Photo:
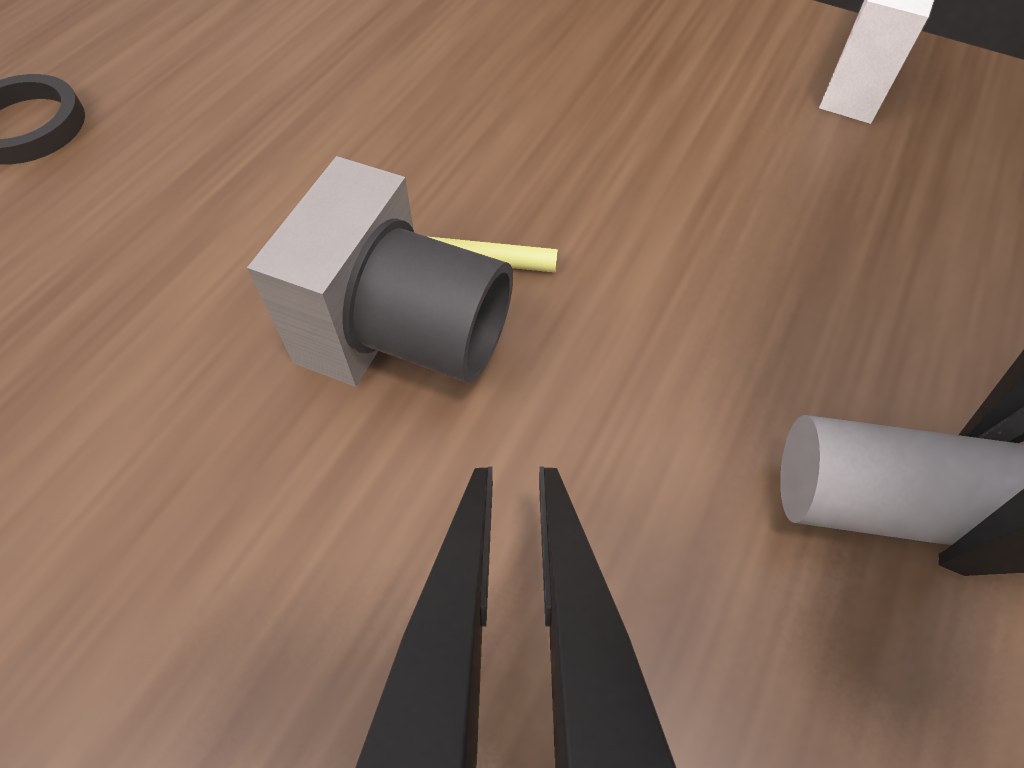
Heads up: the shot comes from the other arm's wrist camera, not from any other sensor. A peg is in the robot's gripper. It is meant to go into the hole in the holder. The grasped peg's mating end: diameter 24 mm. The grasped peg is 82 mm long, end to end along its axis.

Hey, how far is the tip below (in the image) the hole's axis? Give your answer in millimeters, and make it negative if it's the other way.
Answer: 8
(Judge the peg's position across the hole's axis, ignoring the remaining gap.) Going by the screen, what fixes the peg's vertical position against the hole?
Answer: Bring it higher
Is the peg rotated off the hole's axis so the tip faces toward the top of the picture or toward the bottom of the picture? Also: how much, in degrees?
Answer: down, 12°
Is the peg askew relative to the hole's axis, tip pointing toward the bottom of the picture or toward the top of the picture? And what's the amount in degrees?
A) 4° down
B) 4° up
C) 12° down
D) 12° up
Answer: C
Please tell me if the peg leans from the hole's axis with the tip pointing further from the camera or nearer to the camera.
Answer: nearer
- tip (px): [798, 468]
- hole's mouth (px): [489, 323]
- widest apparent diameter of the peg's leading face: 108 px
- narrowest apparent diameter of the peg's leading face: 38 px
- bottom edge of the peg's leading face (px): [791, 521]
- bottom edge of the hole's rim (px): [472, 373]
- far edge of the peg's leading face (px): [781, 462]
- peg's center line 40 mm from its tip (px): [984, 494]
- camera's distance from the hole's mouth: 16.8 cm
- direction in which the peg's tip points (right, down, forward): [-0.99, -0.13, 0.07]
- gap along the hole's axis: 78 mm
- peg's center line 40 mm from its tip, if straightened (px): [988, 535]
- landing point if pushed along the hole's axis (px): [478, 355]
